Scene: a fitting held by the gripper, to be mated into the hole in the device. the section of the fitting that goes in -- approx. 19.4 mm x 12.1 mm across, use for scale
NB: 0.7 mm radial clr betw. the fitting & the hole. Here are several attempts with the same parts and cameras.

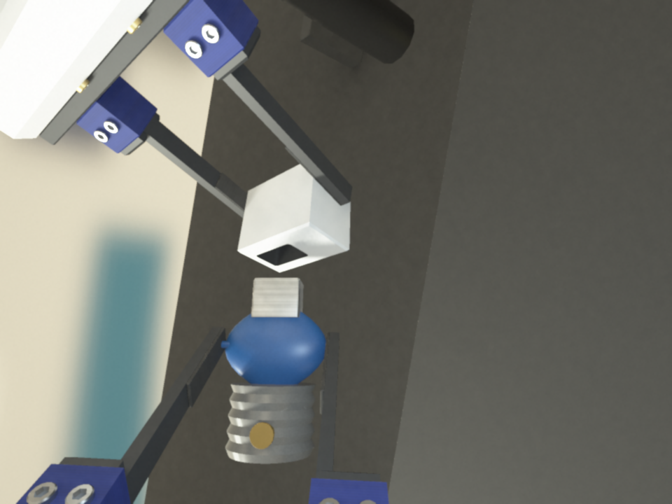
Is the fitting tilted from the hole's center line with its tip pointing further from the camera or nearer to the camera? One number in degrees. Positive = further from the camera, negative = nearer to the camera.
-11
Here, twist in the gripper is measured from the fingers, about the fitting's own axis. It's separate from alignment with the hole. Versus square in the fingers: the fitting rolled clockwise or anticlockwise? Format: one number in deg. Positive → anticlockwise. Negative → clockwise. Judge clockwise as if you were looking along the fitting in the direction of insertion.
+2
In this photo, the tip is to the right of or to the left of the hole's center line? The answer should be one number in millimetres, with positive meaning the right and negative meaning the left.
0

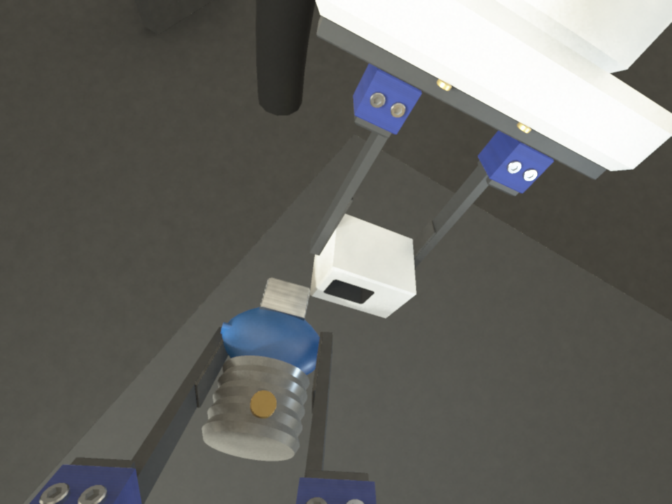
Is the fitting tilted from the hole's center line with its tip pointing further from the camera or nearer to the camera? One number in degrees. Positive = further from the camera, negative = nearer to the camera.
+5
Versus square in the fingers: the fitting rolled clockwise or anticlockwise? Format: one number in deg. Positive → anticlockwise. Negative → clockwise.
-17
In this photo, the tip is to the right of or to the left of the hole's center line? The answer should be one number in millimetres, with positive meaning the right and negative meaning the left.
-28

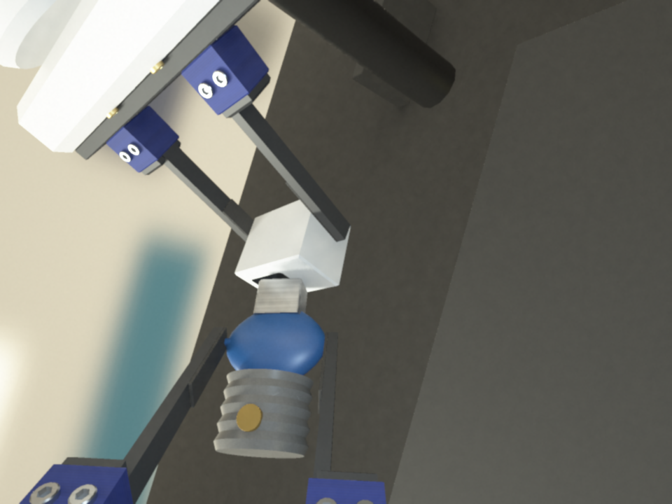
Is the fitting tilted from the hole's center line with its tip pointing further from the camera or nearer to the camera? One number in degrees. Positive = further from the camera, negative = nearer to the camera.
+3
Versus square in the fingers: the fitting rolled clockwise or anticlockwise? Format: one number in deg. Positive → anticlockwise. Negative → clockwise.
+9
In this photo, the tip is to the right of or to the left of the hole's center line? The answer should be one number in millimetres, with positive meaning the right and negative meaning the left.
+4

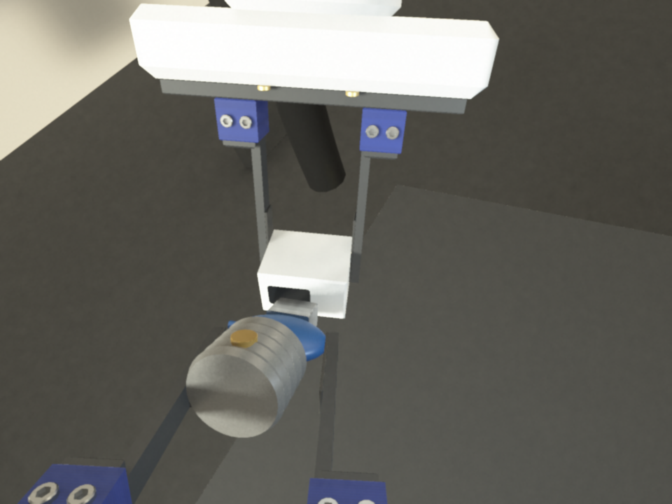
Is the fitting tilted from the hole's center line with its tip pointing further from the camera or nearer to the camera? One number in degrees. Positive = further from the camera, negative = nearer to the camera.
+25
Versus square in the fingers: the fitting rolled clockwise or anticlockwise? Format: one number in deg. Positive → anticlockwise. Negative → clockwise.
-2
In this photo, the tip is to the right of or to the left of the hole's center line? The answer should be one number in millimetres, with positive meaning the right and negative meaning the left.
+6

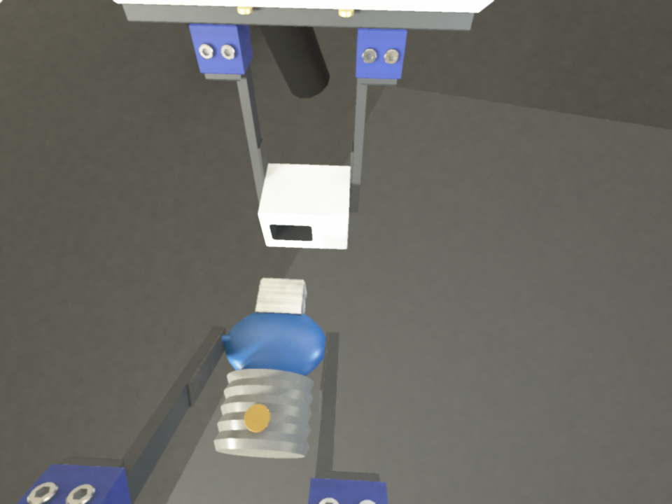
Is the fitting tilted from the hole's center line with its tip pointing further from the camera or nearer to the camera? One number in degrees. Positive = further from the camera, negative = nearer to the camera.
0
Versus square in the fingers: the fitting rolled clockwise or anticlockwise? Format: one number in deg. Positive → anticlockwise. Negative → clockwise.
0
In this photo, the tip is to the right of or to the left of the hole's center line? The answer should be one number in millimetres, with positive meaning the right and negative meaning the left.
0

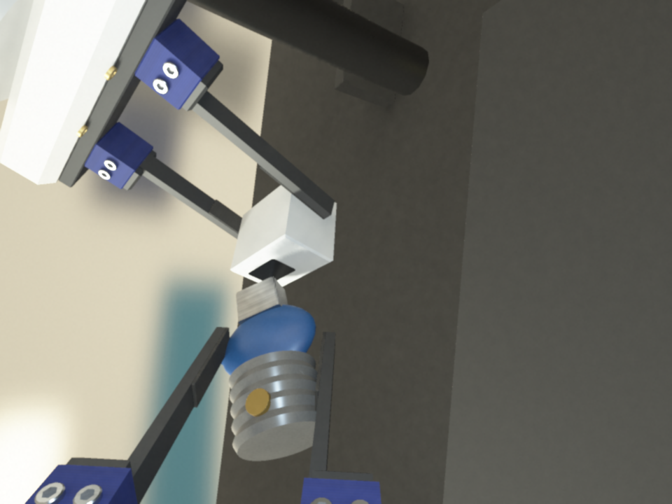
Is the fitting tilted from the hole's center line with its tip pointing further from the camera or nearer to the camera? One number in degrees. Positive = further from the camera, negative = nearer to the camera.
+15
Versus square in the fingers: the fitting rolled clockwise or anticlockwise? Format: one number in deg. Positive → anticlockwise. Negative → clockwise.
+21
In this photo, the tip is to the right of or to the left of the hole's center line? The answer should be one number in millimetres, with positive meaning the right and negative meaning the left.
-3

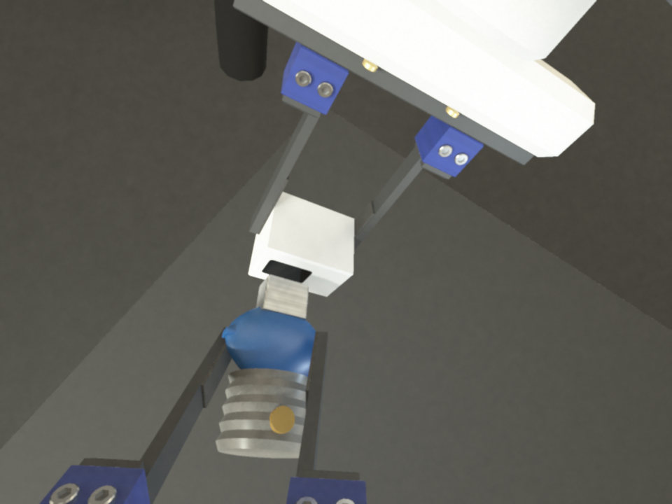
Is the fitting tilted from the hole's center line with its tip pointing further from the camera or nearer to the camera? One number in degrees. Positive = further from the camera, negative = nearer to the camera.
0
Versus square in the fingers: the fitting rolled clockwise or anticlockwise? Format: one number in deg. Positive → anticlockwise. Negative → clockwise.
-28
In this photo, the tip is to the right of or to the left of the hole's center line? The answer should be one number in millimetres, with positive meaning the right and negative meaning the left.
0
